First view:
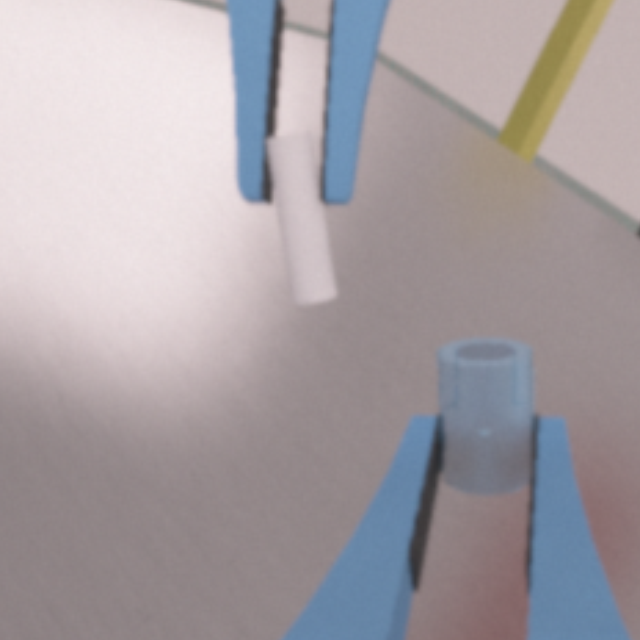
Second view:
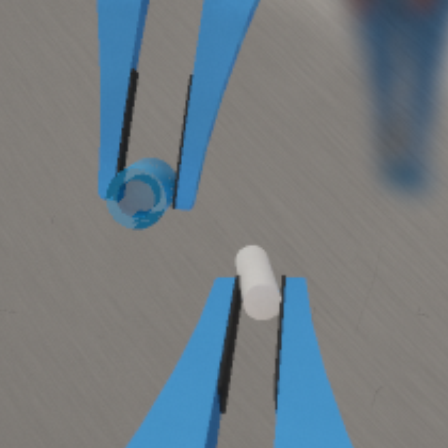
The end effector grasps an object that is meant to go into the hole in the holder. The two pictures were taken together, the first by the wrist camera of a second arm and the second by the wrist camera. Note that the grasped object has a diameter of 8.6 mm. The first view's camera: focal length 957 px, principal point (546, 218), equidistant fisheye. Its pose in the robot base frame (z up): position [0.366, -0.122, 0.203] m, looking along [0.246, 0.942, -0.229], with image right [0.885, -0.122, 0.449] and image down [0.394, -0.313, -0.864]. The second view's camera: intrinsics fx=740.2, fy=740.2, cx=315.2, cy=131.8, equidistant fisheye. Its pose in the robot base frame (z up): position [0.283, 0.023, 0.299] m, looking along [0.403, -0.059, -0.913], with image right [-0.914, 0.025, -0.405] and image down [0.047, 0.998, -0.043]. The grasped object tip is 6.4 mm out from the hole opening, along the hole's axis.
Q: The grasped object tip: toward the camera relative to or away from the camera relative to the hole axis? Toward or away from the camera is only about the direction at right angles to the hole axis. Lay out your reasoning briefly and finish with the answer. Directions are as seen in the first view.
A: The first view: tip at (314, 298), hole at (485, 351)
The second view: tip at (252, 261), hole at (135, 199)
Let g be the gap along the axis, d the offset away from the first view's camera, and s the offset to the right in the first view
s ≈ -30.5 mm
In the first view it looks 10.3 mm out along the axis: 0.95 g + 0.3 d + 0.03 s = 10.3
In the second view it looks 32.4 mm across the axis (down is positive): 0.78 d - 0.62 s = 32.4
Solving: g = 6.3 mm, d = 17.3 mm
=> Away
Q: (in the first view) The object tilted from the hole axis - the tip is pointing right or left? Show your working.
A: Tip at (314, 298)
30 mm back along its center line: (289, 139)
If it were straight, that would be at (307, 138)
The difference has a component of 18.7 px left
At about 5.36 px/mm, that's 18.7 / 5.36 = 3.5 mm
Its tail end leans asin(3.5 / 30) = 7° that way, so its tip points right
=> Right
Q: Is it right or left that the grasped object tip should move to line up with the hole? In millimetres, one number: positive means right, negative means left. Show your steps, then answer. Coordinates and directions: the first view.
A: Tip at (314, 298), hole at (485, 351)
Gap along the axis ≈ 6.4 mm
Pushed straight in, it lands at (316, 331)
Its miss has a component of 167.6 px left
Scale that way ≈ 5.49 px/mm
Offset = 167.6 / 5.49 = 30.5 mm
=> 30.5
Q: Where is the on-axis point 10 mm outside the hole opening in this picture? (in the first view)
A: (484, 295)
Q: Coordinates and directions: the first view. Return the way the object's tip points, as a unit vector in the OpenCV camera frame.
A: [0.13, 0.98, 0.14]
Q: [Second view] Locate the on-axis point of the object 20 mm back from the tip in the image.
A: (258, 286)
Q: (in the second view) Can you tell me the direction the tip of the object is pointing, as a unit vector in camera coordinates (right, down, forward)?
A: [-0.16, -0.13, 0.98]
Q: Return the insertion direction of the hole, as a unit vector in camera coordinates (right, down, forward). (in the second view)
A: [-0.04, -0.09, 0.99]
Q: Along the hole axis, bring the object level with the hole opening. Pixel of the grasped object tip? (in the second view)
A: (253, 254)
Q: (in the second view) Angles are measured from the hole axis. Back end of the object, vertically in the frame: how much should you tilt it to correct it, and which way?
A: 2°, up
